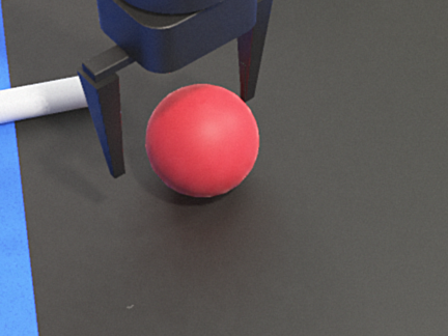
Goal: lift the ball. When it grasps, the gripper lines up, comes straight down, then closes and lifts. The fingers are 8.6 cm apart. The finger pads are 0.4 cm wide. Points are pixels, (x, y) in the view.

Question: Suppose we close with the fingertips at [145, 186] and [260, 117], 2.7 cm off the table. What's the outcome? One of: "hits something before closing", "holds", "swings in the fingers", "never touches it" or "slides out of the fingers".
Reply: holds
